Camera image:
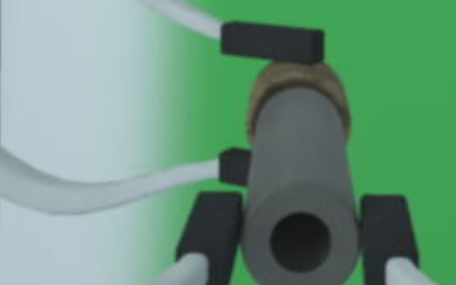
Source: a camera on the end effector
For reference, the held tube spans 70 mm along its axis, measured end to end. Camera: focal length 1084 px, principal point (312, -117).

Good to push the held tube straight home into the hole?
Yes. It's lined up and straight, so slide it straight in.
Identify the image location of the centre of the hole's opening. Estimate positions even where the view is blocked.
(298, 124)
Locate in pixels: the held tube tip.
(299, 130)
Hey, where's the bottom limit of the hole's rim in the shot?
(298, 167)
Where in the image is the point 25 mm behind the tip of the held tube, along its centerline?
(299, 162)
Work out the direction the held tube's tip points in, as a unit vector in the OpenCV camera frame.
[-0.02, -0.02, 1.00]
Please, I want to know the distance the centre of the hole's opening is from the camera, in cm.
25.1 cm
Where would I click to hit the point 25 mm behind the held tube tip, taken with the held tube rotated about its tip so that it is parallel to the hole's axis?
(299, 162)
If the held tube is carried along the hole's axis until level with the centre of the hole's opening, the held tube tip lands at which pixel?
(298, 123)
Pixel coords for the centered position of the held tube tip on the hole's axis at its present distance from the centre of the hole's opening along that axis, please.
(298, 131)
